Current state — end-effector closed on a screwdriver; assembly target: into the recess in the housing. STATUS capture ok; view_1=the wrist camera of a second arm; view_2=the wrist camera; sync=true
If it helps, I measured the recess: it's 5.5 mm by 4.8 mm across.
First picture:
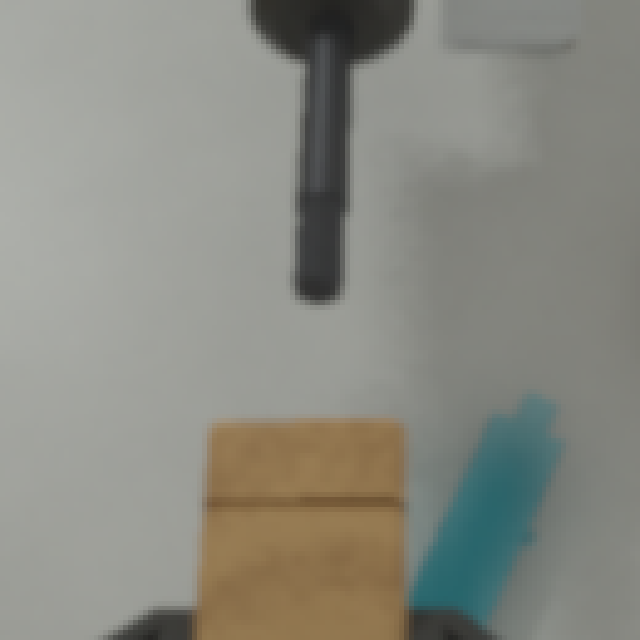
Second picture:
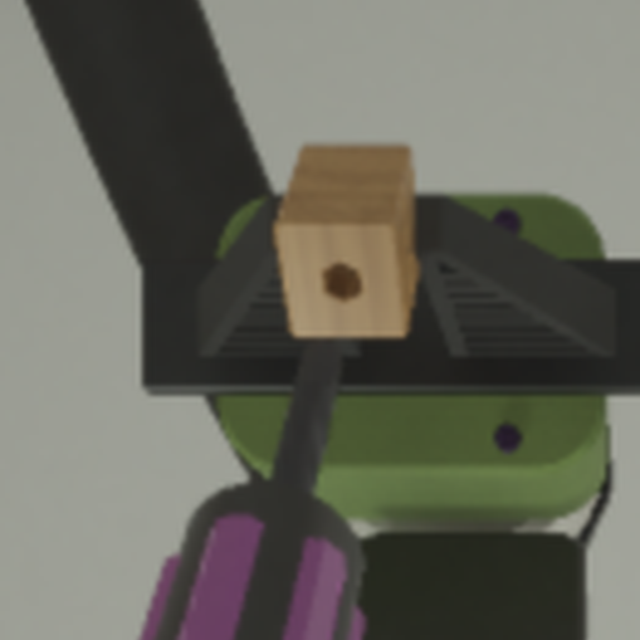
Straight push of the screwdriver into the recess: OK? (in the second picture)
Yes. It's lined up and straight, so slide it straight in.

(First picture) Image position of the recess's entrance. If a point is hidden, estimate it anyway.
x=311, y=466

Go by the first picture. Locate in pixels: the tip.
x=318, y=292

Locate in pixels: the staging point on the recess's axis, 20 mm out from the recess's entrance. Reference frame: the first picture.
x=319, y=275

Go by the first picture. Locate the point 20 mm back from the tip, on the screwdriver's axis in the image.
x=325, y=135

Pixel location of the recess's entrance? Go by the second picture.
x=342, y=282

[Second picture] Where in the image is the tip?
x=324, y=354

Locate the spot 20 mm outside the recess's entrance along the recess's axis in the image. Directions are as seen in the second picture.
x=322, y=363

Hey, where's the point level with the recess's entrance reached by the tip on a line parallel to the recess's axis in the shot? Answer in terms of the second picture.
x=342, y=282

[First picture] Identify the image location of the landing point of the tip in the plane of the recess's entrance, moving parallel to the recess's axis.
x=311, y=466
